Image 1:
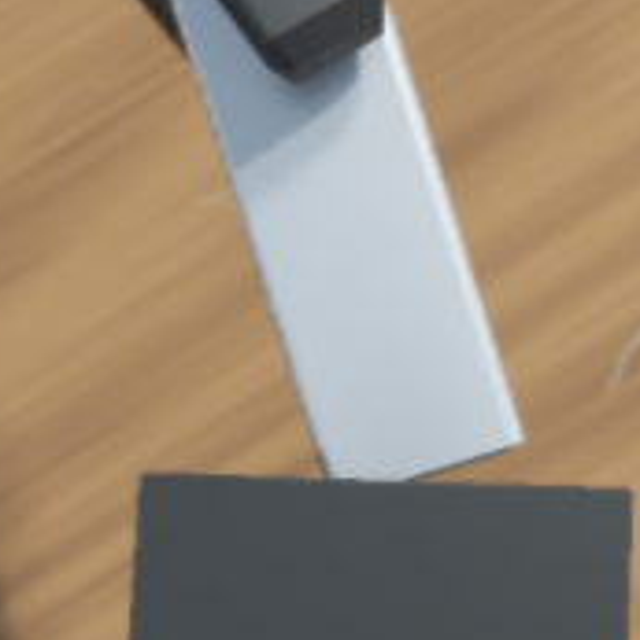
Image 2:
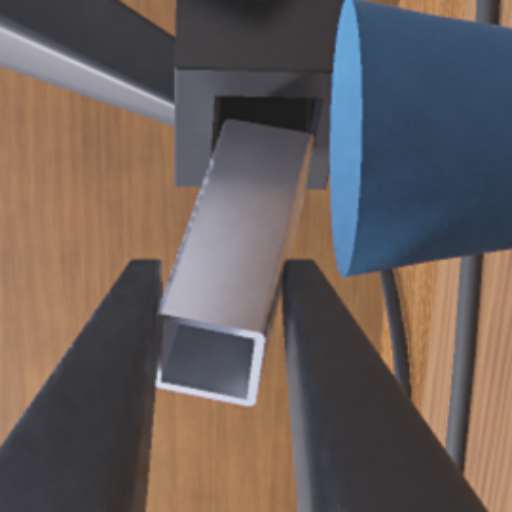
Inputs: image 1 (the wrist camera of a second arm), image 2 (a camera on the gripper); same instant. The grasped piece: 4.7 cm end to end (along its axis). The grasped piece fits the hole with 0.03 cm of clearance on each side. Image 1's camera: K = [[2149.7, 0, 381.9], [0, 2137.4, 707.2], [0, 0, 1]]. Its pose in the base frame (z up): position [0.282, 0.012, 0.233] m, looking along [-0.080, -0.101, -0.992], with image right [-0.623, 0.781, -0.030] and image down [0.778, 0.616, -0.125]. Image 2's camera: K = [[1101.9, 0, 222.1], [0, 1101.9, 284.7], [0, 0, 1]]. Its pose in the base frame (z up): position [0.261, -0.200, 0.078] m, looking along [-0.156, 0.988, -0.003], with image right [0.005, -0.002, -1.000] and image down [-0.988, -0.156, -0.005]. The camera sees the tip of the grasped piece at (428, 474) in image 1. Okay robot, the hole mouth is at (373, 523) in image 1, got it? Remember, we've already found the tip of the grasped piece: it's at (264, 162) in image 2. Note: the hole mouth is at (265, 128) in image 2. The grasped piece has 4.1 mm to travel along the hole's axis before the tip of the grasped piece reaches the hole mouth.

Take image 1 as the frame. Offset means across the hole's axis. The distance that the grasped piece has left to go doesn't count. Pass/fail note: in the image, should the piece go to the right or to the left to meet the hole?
To the left
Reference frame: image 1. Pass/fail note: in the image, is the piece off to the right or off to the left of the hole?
Off to the right
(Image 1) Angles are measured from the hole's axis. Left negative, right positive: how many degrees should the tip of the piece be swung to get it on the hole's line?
-20°
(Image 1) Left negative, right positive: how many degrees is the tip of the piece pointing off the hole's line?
20°
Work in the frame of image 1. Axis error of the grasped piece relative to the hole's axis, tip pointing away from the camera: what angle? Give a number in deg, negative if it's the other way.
12
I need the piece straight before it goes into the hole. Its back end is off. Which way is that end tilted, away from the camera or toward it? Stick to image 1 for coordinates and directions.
Toward the camera.
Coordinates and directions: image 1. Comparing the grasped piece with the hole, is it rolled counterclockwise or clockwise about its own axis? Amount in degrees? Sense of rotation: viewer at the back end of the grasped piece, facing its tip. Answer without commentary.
0°
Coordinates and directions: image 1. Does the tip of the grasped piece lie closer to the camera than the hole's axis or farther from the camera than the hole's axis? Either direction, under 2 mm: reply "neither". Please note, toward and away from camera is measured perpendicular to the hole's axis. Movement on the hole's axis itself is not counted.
neither
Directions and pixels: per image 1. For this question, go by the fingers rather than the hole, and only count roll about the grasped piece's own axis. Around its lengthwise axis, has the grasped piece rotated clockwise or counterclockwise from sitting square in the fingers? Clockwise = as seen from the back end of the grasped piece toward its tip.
Clockwise
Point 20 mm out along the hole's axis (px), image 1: (385, 274)
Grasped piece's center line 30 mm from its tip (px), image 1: (310, 99)
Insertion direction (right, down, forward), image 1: [-0.05, 0.99, -0.13]
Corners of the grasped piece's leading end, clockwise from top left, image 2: (224, 118), (314, 134), (302, 205), (217, 189)
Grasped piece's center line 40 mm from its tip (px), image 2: (216, 327)
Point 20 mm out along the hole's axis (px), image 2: (267, 233)
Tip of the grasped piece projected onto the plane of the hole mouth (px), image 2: (264, 142)
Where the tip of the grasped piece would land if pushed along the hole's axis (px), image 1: (426, 525)
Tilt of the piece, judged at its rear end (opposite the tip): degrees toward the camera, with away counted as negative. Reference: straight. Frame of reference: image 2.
21°
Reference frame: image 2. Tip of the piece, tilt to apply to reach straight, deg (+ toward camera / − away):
21°
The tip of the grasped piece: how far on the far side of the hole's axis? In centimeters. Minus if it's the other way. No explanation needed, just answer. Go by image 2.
0.41
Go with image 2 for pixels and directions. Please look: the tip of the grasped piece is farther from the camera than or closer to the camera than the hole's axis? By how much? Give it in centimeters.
Farther, 0.41 cm
